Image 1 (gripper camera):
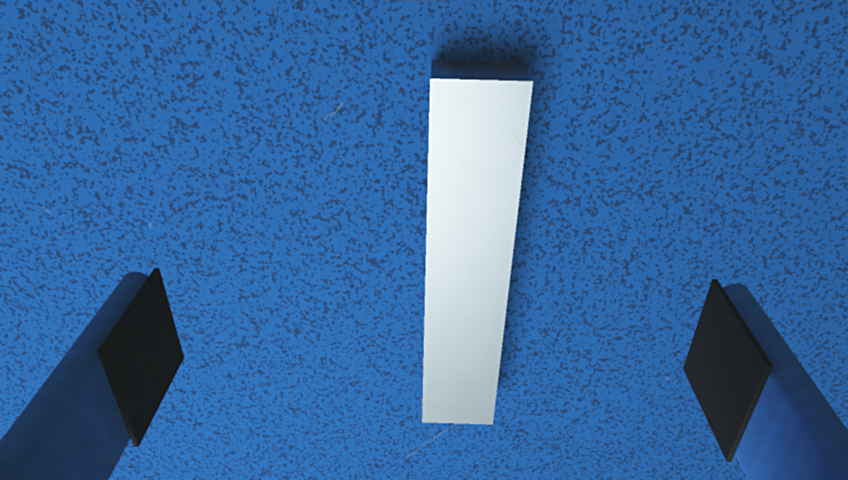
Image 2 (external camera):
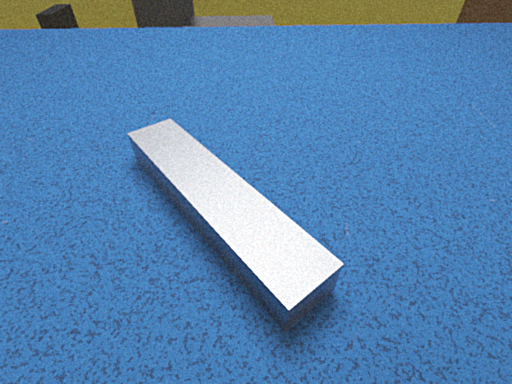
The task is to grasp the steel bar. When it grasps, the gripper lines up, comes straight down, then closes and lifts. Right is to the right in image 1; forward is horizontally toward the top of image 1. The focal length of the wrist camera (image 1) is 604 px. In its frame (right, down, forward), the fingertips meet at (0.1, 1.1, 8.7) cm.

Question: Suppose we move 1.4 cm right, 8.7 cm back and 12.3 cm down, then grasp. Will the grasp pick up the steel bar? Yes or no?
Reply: No
